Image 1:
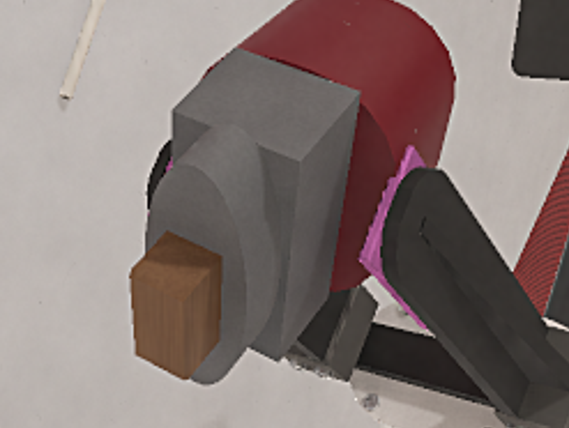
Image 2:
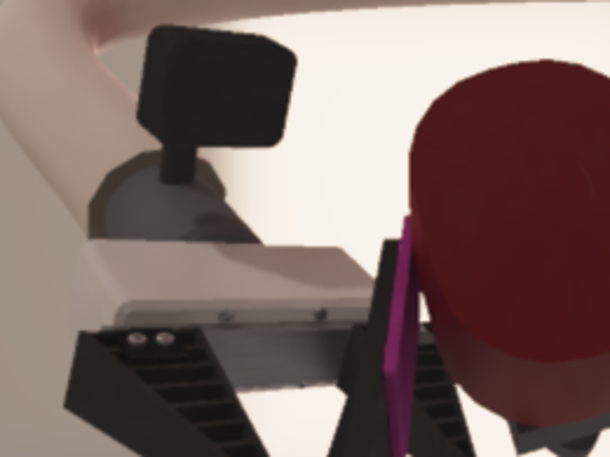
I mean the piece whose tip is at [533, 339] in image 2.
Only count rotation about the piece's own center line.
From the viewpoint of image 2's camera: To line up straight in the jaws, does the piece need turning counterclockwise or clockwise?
clockwise
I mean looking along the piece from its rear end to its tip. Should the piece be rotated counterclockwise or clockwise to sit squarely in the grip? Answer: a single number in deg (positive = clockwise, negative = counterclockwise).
16
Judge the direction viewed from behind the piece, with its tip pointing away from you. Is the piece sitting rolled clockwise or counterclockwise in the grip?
counterclockwise
